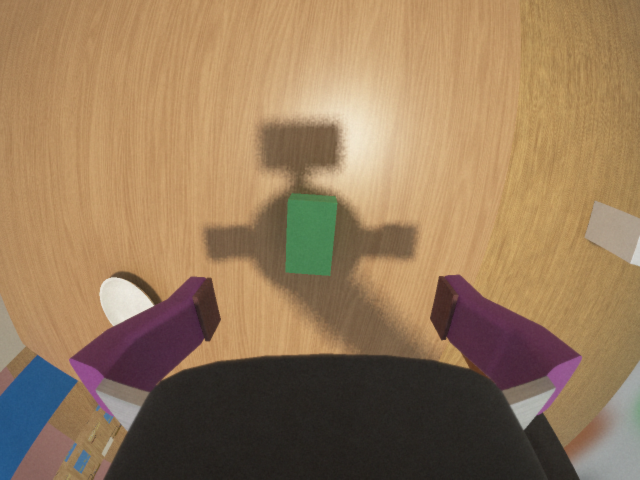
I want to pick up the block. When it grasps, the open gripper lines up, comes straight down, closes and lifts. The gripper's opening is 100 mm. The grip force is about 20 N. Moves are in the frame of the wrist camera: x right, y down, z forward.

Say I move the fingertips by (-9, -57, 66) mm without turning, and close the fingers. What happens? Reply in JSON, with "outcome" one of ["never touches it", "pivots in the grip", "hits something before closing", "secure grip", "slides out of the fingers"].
{"outcome": "secure grip"}
